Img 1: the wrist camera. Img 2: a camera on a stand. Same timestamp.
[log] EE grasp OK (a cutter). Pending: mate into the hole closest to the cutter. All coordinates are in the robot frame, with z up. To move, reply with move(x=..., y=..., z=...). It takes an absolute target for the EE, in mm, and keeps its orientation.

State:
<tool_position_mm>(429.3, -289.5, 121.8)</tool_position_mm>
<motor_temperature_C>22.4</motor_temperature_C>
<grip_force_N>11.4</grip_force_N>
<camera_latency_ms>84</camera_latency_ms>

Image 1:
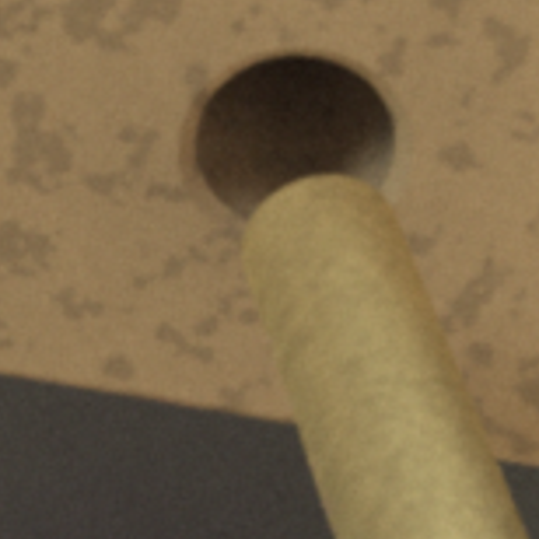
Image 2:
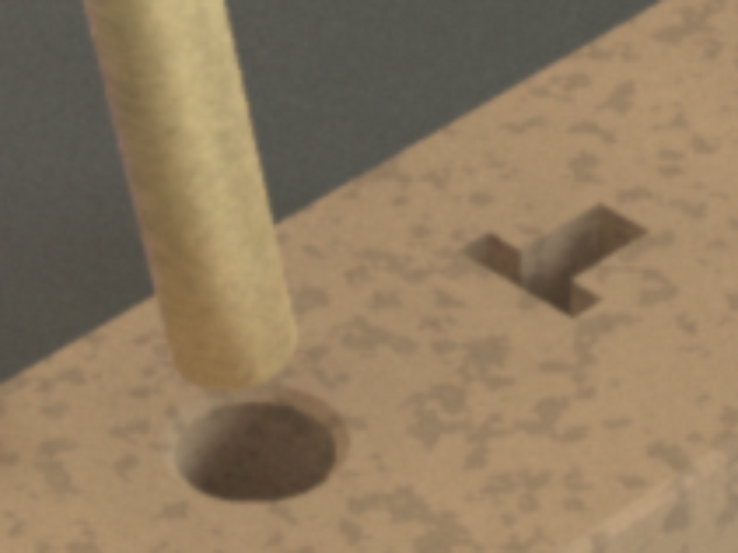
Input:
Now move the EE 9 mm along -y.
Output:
move(x=429.3, y=-298.5, z=121.8)
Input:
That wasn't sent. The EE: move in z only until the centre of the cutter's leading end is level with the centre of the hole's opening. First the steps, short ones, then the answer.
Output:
Now at (429.3, -289.5, 121.8)
Move by (0.0, 0.0, -9.0)
x: 429.3 + 0.0 = 429.3
y: -289.5 + 0.0 = -289.5
z: 121.8 - 9.0 = 112.8
Answer: move(x=429.3, y=-289.5, z=112.8)
